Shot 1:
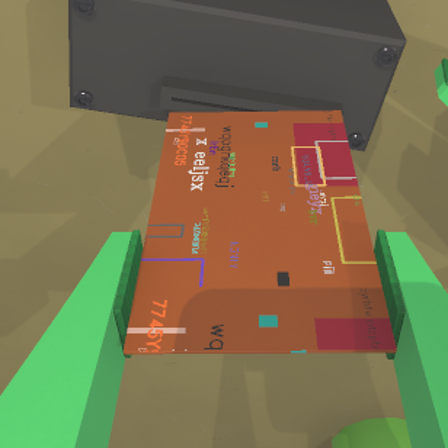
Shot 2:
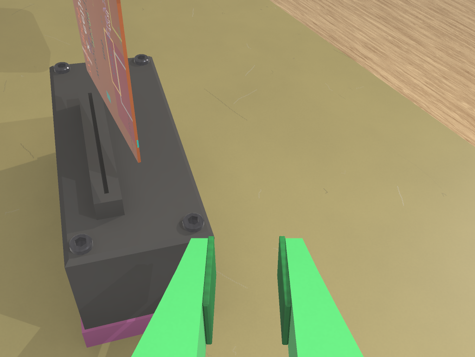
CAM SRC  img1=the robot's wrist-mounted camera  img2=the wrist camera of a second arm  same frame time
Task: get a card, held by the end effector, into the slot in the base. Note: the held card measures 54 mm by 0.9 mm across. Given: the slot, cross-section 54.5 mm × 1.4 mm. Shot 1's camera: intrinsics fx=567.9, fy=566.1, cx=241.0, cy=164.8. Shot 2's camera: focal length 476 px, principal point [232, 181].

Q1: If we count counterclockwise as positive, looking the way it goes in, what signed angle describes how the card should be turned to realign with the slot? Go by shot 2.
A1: -11°
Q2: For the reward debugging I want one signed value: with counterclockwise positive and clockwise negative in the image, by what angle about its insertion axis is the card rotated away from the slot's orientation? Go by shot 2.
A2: 11°
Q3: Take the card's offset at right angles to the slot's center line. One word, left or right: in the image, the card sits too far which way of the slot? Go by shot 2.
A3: right
